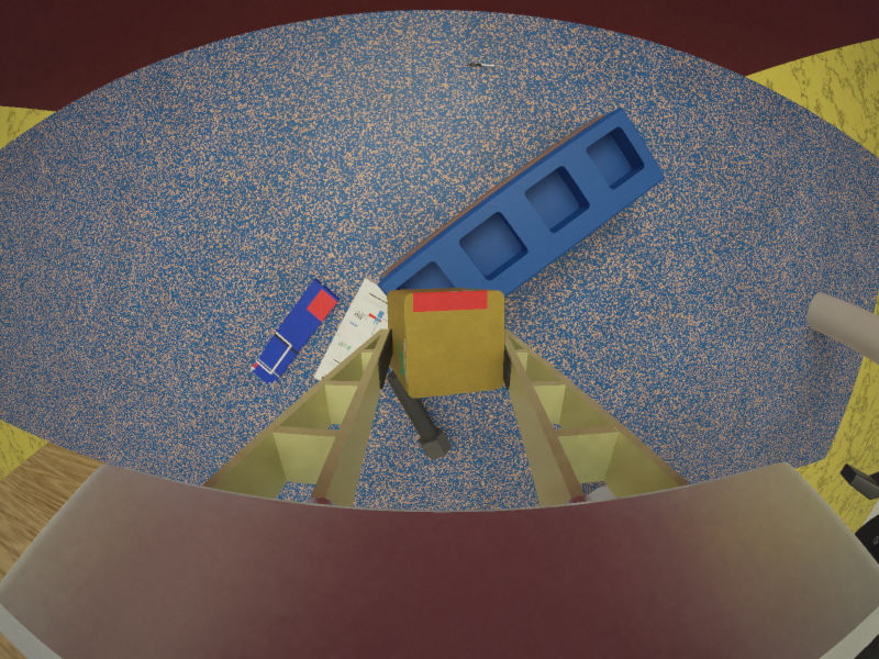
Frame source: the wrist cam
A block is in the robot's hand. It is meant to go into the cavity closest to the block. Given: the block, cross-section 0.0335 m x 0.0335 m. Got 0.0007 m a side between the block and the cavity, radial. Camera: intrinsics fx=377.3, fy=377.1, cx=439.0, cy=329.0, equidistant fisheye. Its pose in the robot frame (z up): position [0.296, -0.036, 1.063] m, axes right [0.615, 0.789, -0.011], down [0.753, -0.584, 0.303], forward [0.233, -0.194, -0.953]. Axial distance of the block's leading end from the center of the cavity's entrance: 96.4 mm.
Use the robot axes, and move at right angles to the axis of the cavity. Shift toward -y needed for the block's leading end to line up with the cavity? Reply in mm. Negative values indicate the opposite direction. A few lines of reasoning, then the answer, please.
Move to the right ≈ -2.8 mm, along [0.61, 0.79, 0.00]
Move toward the bottom of the picture ≈ 7.1 mm, along [0.79, -0.61, 0.00]
y: -2.8 × 0.79 + 7.1 × -0.61 = -6.5 mm
Answer: 6.5
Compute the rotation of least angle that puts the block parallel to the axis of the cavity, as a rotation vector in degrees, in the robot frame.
[19, -2, 0]
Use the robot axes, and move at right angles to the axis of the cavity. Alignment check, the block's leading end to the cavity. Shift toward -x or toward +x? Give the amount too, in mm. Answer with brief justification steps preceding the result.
Move to the right ≈ -2.8 mm, along [0.61, 0.79, 0.00]
Move toward the bottom of the picture ≈ 7.1 mm, along [0.79, -0.61, 0.00]
x: -2.8 × 0.61 + 7.1 × 0.79 = 3.9 mm
Answer: 3.9 mm +x
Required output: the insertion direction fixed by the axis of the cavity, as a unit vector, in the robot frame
[0.00, 0.00, -1.00]
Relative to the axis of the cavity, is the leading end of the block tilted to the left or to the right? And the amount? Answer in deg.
16 degrees left
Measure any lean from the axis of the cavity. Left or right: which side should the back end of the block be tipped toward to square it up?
Left
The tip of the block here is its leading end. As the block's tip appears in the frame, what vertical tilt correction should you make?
Tip tilted up
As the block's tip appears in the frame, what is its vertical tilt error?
Tip tilted down
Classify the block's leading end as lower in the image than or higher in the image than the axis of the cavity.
Higher
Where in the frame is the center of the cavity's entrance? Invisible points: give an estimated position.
(429, 295)
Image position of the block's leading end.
(427, 328)
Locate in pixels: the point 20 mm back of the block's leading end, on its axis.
(439, 334)
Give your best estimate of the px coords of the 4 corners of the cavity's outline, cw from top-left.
(392, 291), (433, 259), (465, 299), (425, 330)
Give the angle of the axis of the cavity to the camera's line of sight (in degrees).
13
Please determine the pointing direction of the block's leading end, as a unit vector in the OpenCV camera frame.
[-0.26, -0.12, 0.96]
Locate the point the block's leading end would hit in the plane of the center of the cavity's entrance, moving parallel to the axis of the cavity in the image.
(433, 285)
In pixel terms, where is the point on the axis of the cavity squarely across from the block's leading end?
(420, 343)
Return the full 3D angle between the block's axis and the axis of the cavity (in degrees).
19
